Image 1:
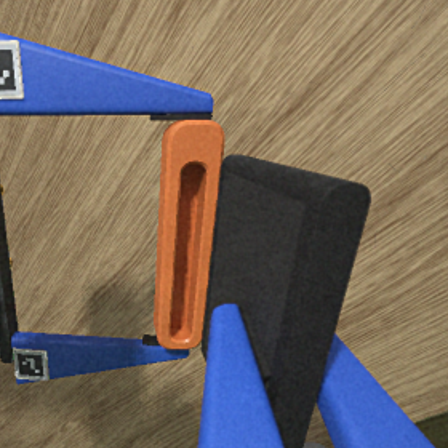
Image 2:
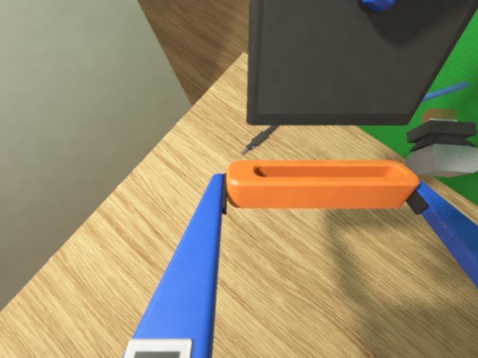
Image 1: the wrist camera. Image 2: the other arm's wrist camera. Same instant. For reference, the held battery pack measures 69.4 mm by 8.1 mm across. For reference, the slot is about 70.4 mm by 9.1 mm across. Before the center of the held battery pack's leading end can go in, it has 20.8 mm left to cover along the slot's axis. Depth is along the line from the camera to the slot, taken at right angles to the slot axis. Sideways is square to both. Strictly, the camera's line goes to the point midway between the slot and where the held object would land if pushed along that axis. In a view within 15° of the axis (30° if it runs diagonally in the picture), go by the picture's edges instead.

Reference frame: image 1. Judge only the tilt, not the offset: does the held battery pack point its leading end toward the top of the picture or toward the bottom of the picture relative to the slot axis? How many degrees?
0 deg
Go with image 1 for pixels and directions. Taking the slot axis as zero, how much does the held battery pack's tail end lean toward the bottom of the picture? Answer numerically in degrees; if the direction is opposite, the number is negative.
0
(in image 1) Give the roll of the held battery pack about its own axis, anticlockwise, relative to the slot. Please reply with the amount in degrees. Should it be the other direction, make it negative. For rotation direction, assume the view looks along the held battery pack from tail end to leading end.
0
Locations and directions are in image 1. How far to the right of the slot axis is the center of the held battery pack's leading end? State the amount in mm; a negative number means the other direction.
7.2
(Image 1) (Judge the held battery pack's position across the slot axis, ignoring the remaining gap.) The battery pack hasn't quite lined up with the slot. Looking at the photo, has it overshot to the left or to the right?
It has overshot to the right.
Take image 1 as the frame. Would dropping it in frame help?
Yes
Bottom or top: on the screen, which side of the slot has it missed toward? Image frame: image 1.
top
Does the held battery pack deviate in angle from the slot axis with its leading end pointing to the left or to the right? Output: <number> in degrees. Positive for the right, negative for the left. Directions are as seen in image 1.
0
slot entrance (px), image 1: [187, 261]
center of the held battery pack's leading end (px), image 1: [221, 266]
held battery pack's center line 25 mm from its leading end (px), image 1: [245, 295]
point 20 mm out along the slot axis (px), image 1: [198, 280]
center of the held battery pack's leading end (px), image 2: [325, 122]
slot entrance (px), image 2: [328, 170]
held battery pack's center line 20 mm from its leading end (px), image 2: [341, 69]
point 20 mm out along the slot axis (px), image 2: [343, 130]
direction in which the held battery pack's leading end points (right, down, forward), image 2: [0.00, 0.77, 0.63]
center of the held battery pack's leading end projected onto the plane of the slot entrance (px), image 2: [313, 161]
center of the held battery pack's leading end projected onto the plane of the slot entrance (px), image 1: [207, 248]
